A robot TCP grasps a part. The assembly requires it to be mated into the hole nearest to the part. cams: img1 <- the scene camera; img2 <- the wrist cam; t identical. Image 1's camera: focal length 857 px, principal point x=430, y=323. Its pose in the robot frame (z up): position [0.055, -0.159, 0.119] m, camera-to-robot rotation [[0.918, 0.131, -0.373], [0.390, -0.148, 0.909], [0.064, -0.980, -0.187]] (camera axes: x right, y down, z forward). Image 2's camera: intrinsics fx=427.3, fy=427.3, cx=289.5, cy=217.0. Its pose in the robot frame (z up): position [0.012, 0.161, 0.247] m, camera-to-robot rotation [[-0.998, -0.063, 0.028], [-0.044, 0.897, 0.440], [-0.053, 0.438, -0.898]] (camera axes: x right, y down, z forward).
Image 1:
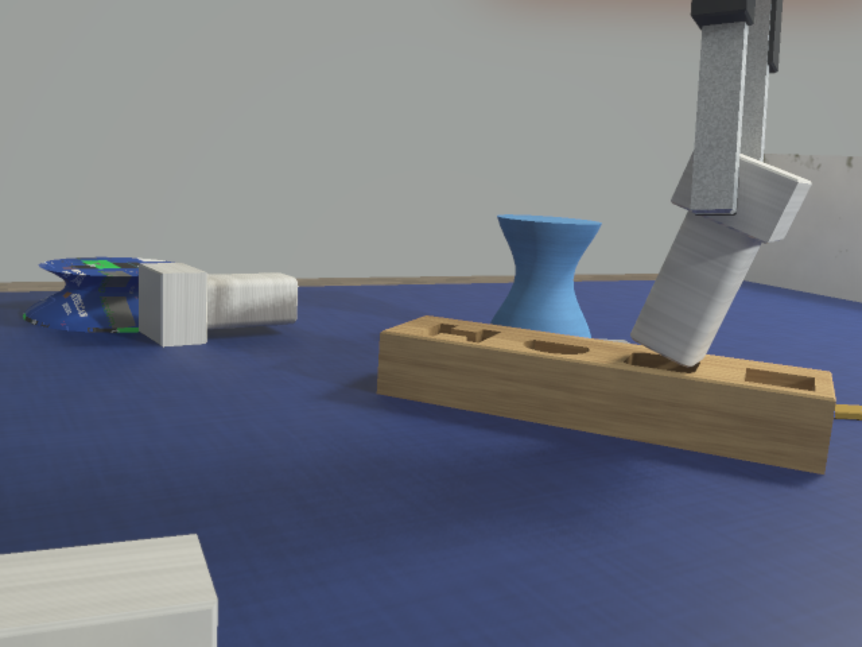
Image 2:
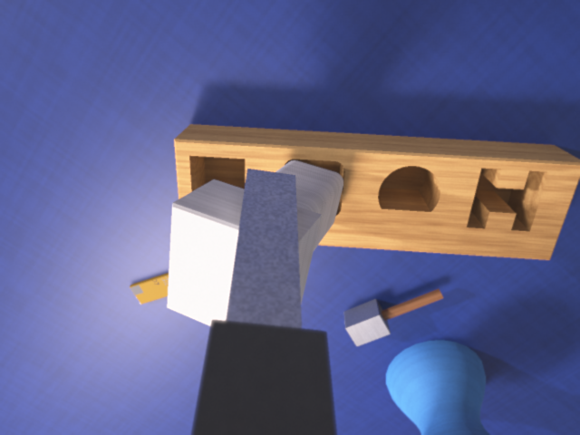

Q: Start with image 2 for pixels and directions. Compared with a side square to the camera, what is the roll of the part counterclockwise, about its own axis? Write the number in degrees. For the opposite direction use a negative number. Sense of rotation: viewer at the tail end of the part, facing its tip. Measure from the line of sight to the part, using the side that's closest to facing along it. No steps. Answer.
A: +30

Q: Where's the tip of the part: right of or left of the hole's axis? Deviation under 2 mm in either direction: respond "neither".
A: neither

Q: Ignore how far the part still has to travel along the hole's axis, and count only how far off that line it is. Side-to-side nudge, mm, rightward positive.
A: 1.0 mm

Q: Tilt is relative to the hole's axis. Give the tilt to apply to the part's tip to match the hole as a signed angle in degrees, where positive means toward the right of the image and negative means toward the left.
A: -18°

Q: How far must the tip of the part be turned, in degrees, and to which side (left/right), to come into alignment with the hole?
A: 18 degrees, left

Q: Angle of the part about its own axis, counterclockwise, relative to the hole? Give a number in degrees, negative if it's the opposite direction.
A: -7

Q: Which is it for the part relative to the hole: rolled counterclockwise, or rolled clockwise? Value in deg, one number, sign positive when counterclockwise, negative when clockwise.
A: -7

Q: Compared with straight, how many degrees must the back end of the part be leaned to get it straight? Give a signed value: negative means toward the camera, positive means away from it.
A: +3°

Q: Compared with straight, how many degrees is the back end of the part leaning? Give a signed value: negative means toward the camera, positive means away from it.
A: -3°
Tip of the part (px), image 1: x=666, y=348
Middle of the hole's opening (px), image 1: x=662, y=362
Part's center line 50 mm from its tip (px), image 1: x=713, y=251
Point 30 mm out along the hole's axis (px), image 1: x=669, y=299
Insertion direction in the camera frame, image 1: [-0.06, 0.98, 0.19]
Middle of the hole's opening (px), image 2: x=312, y=189
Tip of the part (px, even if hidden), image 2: x=311, y=193
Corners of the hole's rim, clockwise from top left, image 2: x=283, y=158, x=346, y=161, x=340, y=218, x=281, y=214
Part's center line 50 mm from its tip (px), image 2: x=273, y=231
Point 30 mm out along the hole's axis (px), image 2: x=312, y=212
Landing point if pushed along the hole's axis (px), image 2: x=311, y=189
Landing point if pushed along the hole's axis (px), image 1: x=664, y=362
